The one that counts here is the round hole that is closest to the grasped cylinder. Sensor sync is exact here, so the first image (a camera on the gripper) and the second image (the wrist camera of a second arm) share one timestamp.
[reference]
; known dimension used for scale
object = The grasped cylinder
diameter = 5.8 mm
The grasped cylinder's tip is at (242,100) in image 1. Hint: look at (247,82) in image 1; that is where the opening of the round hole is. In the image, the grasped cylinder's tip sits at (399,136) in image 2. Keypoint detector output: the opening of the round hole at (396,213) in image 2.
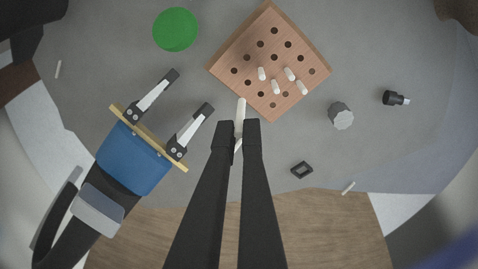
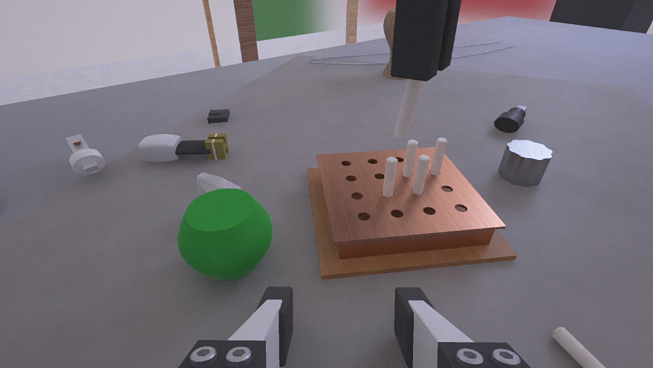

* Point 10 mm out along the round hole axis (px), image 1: (247,86)
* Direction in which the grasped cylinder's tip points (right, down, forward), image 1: [0.07, -0.69, 0.72]
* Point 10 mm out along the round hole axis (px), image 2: (399,198)
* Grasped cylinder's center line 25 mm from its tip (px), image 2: (414,82)
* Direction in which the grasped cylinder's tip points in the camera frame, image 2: [-0.08, 0.76, 0.65]
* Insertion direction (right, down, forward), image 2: [0.00, 0.82, 0.58]
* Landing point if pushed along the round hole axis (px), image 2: (388,215)
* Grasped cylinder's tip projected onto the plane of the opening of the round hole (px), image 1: (243,79)

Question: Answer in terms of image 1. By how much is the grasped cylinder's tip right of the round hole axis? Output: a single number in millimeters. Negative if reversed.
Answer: -3.9

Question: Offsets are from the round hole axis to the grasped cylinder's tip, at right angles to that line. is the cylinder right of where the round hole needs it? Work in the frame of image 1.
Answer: no

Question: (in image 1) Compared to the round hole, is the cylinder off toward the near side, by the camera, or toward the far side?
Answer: Toward the near side, 2.5 mm.

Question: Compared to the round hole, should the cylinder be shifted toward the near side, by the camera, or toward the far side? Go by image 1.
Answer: Toward the far side, 2.5 mm.

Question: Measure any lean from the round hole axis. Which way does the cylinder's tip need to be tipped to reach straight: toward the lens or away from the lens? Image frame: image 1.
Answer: Away from the lens, by 7°.
